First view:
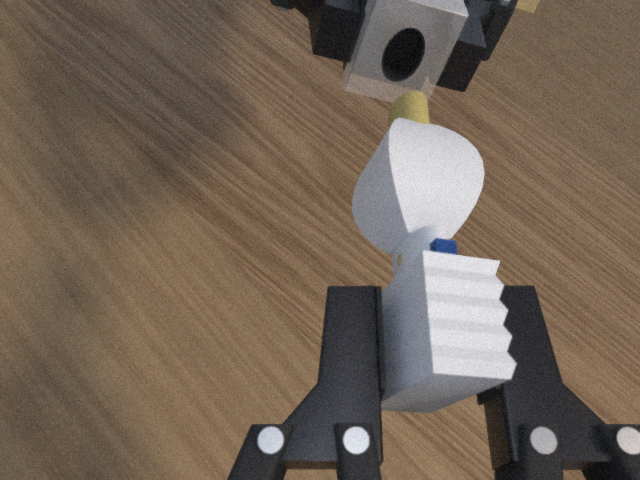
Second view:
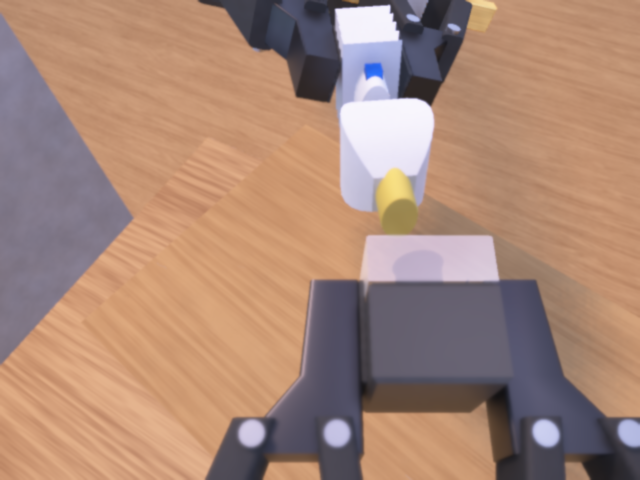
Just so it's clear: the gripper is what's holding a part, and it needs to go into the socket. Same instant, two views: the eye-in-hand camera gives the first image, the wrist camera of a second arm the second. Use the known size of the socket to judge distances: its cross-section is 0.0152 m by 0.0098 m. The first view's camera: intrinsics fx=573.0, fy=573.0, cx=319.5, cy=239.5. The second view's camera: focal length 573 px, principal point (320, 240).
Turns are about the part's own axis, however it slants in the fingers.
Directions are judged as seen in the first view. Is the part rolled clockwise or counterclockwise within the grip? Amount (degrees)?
17° clockwise

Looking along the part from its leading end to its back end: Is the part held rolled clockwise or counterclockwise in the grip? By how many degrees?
17° counterclockwise
